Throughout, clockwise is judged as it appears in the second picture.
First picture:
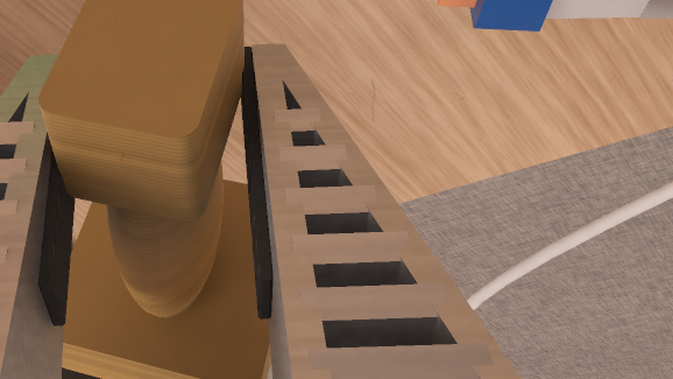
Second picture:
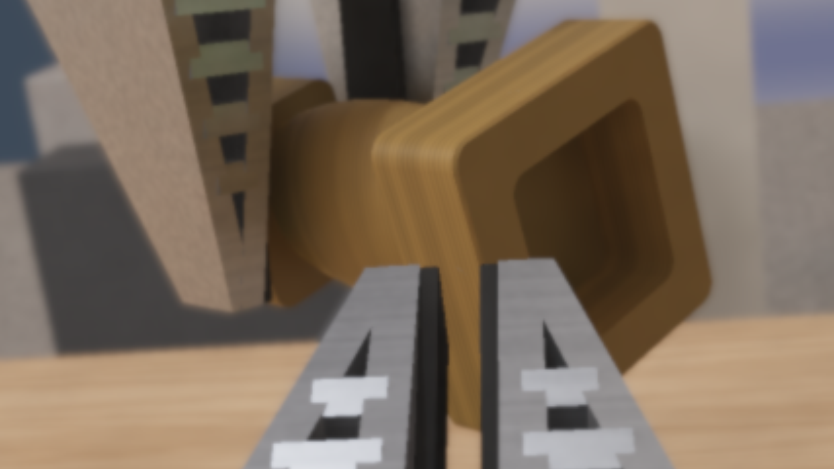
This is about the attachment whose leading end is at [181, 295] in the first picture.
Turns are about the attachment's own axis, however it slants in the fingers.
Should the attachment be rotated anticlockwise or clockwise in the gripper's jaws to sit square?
clockwise
